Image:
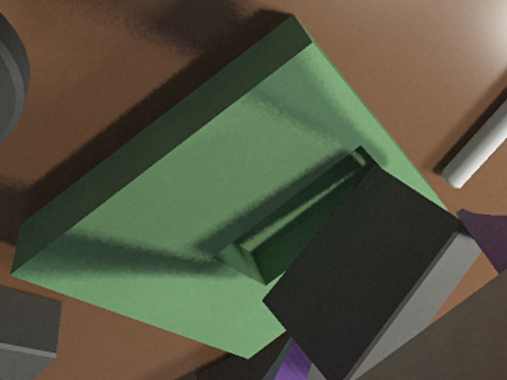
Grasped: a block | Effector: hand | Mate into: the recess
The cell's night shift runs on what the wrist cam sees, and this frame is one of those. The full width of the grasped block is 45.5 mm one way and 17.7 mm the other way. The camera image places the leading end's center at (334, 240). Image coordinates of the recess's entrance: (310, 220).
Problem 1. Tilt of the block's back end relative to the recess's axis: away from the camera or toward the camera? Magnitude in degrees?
toward, 2°
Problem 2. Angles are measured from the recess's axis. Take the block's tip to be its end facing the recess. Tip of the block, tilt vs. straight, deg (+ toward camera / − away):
-2°
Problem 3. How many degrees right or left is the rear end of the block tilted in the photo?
19° right.
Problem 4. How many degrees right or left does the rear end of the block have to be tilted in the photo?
19° left.
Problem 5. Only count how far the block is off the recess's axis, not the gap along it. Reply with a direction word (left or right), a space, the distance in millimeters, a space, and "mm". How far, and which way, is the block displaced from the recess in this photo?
right 4.1 mm
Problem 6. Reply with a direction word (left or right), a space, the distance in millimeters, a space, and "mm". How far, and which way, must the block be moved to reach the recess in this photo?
left 4.1 mm
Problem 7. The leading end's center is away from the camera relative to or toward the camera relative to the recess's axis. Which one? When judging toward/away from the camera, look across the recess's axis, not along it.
away
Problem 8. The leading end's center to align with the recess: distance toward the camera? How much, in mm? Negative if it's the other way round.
+2.1
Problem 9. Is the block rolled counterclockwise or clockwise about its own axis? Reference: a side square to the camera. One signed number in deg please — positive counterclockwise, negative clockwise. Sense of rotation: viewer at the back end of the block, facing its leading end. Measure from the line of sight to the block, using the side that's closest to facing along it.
+2
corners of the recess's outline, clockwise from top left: (212, 257), (360, 145), (398, 186), (265, 286)
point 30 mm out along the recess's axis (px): (345, 306)
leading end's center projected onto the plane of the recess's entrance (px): (325, 218)
